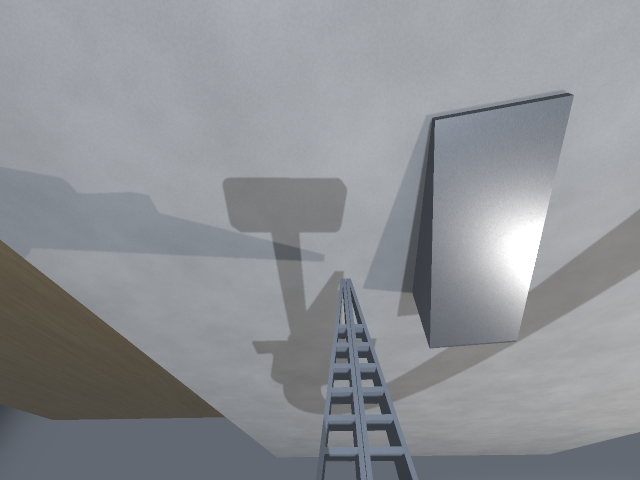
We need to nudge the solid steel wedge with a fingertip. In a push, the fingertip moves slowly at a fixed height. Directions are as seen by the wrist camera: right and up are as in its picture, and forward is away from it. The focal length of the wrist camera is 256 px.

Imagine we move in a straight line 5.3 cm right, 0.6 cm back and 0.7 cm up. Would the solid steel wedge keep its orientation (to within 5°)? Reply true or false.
true

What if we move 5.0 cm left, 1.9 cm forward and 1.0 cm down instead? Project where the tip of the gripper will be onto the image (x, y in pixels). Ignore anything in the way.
(263, 292)

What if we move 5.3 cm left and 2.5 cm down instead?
(250, 326)

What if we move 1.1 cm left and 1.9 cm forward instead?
(325, 276)

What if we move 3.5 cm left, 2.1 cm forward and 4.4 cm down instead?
(287, 343)
